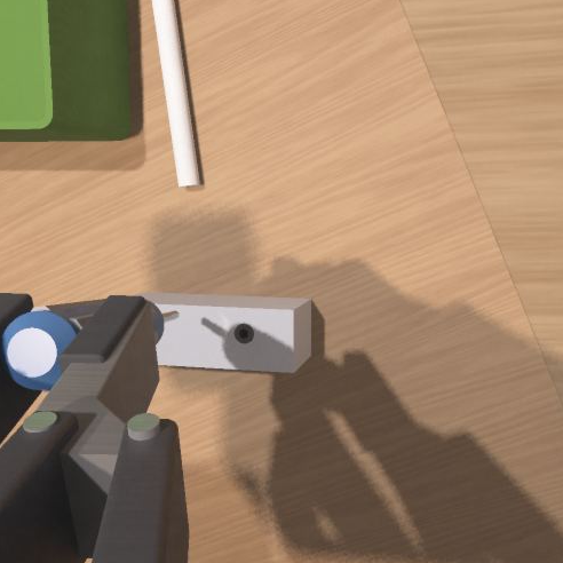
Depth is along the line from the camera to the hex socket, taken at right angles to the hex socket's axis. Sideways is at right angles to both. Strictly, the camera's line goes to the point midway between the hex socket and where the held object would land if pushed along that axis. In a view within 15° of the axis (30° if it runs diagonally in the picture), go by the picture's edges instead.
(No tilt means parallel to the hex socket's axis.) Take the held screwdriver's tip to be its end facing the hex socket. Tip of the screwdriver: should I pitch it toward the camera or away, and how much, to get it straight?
Toward, 12°
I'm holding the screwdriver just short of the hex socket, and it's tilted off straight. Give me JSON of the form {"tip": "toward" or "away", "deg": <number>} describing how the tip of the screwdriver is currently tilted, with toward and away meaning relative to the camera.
{"tip": "away", "deg": 12}
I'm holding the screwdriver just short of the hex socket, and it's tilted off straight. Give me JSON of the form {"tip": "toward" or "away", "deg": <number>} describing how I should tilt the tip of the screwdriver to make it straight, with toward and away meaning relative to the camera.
{"tip": "toward", "deg": 12}
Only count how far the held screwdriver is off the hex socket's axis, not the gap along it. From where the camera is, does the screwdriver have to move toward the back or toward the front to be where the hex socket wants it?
front
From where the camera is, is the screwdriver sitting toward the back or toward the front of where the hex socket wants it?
back
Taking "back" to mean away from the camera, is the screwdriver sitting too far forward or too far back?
too far back
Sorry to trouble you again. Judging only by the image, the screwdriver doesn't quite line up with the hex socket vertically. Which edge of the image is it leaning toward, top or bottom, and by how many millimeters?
Top, 16.5 mm
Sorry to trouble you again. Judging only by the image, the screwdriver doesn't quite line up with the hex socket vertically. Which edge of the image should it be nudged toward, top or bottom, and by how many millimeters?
Bottom, 16.5 mm
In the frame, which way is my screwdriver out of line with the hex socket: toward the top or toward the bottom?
top
